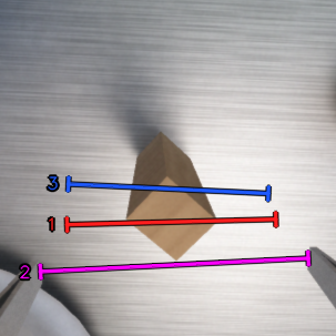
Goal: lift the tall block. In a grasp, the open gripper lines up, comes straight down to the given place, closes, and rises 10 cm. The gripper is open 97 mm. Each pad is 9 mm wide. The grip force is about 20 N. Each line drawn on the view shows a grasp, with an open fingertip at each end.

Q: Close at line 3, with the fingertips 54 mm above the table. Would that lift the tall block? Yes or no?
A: Yes
